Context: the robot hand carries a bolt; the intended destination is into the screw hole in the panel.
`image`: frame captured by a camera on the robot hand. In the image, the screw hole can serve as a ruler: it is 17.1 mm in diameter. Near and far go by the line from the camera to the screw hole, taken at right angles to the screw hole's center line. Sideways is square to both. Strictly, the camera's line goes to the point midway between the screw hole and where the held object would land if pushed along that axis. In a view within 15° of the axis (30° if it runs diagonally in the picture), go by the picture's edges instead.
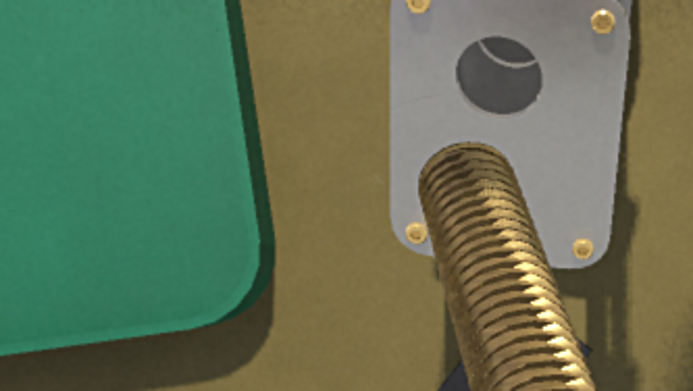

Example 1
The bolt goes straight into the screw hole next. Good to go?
No. Tilt the bolt's back end 19.5 deg to the left and 3.5 deg nearer to the camera, pivoting on its leading end. Then guide it straight in.
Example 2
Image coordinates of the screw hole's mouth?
(499, 78)
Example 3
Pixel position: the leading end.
(465, 180)
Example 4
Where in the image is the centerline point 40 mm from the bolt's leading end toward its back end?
(517, 341)
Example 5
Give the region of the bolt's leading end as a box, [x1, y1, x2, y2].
[421, 142, 509, 216]
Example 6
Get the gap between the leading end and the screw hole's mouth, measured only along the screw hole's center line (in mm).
47 mm
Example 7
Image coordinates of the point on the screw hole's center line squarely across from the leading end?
(466, 178)
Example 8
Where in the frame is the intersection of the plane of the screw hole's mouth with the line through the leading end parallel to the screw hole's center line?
(498, 79)
